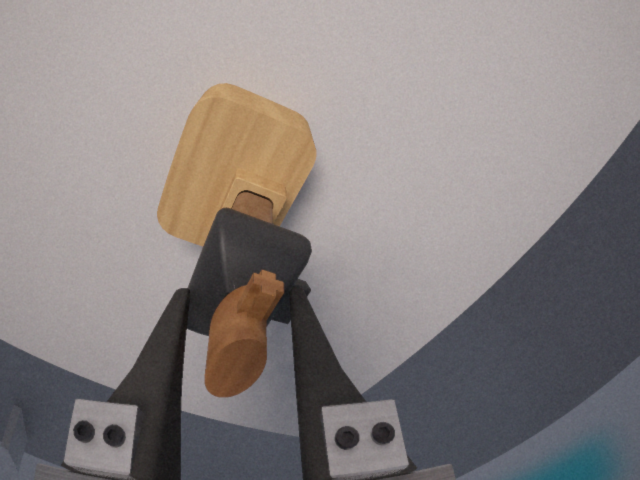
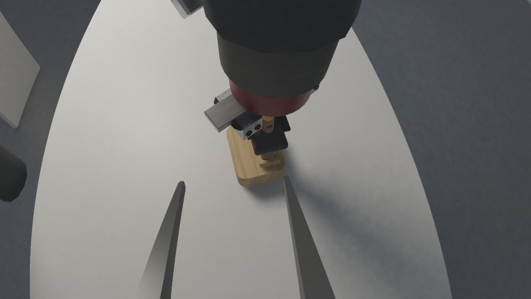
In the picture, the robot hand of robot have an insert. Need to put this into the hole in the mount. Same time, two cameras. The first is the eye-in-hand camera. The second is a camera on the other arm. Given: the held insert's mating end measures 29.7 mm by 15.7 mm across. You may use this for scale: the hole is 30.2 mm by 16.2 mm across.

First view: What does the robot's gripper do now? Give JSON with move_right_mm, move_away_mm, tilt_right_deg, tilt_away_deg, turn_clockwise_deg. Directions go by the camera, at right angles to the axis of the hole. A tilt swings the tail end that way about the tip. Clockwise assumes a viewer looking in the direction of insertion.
{"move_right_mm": 0.2, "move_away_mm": 0.0, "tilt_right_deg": 0, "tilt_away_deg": 0, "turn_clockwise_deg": 0}
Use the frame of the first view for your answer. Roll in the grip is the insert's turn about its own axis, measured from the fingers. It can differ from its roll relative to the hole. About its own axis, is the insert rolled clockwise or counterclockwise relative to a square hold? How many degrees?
24° clockwise
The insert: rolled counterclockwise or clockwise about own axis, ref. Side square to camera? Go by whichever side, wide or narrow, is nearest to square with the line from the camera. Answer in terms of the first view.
clockwise
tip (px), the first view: [244, 222]
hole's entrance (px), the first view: [245, 222]
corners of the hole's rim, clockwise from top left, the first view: [240, 187], [276, 200], [249, 253], [216, 242]
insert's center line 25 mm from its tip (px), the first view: [241, 259]
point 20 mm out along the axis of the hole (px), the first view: [242, 251]
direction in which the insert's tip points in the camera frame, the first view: [-0.11, -0.59, 0.80]
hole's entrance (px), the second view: [265, 146]
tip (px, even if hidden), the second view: [265, 146]
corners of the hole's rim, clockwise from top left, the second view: [255, 137], [269, 133], [276, 157], [262, 160]
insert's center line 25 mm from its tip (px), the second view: [265, 135]
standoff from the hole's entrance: 0.2 mm
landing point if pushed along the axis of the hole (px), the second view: [265, 147]
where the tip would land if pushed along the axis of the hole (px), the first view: [244, 222]
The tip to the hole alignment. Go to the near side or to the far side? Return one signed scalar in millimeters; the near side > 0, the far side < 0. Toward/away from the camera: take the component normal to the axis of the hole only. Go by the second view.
-0.1
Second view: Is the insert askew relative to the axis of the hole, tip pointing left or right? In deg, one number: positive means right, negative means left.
0
